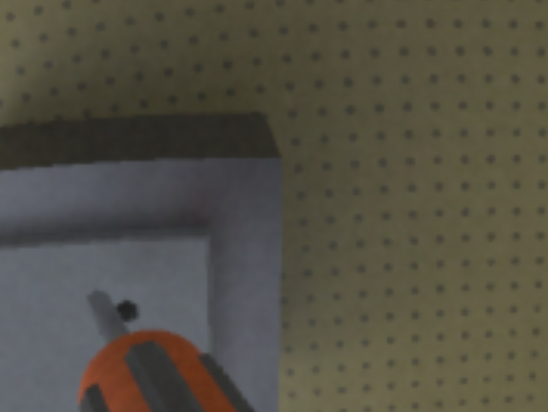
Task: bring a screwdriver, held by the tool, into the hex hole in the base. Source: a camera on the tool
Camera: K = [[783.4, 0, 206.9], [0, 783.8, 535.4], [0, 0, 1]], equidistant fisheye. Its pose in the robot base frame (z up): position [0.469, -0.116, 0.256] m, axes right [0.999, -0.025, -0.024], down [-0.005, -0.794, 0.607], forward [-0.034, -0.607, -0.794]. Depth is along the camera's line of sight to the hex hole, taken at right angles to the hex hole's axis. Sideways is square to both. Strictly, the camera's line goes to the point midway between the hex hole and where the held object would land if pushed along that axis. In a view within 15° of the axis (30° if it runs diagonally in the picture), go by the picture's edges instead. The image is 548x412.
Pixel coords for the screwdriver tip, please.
(97, 300)
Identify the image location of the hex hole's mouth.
(127, 311)
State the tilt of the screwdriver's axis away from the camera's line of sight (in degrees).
21 deg
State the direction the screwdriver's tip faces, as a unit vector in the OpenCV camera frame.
[-0.29, -0.58, 0.76]
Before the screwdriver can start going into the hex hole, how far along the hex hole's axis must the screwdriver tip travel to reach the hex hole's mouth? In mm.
9.7 mm
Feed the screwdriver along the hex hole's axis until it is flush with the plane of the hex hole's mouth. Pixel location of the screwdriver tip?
(103, 285)
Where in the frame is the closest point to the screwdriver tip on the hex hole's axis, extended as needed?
(121, 327)
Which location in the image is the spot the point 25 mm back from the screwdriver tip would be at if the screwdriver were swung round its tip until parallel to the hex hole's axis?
(76, 348)
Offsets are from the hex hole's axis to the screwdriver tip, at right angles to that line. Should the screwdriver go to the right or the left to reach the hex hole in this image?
The right
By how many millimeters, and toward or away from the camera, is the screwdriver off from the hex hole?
4.1 mm toward the camera.
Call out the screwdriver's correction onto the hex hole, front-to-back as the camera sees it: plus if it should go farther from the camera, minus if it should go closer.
+4.1 mm
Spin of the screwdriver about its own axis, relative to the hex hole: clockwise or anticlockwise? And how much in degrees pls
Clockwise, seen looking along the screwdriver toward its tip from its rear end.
Can't tell exactly from this view: somewhere between 4 deg clockwise and 31 deg anticlockwise. A closer look or another angle would help.
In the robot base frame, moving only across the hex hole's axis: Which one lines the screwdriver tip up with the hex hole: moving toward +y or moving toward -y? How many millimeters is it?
-y, 6.5 mm
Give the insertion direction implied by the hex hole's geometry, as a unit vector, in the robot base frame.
[0.00, 0.00, -1.00]
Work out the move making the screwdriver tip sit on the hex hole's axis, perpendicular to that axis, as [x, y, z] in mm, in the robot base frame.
[4.7, -6.5, 0.0]
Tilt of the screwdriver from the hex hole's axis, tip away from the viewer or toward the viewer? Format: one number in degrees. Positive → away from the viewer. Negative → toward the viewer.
7
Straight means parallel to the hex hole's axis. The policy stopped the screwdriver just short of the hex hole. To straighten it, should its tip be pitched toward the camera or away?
Its tip should be pitched toward the camera.
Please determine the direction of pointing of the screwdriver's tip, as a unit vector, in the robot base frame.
[-0.31, 0.00, -0.95]
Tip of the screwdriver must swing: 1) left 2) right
2
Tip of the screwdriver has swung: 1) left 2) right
1
